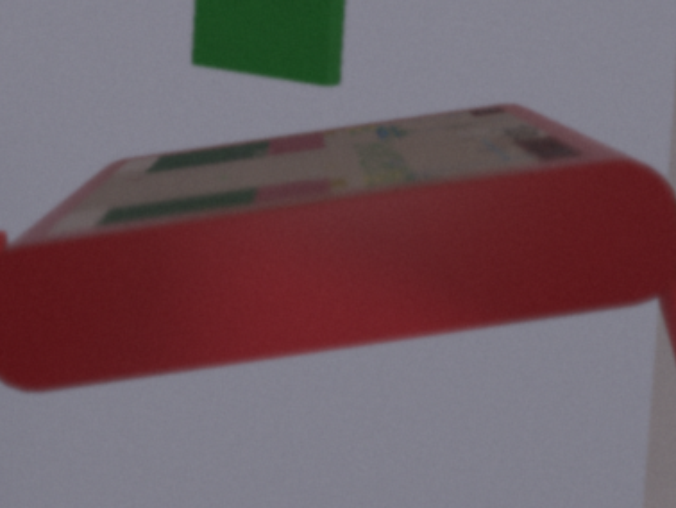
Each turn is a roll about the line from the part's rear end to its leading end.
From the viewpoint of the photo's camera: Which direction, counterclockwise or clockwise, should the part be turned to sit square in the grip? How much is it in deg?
6° clockwise

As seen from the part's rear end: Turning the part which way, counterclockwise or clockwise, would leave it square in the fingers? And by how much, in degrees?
6° clockwise

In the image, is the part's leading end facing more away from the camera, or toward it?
away

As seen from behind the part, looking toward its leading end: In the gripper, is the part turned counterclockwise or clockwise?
counterclockwise

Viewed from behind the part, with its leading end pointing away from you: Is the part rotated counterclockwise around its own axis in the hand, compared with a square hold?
yes
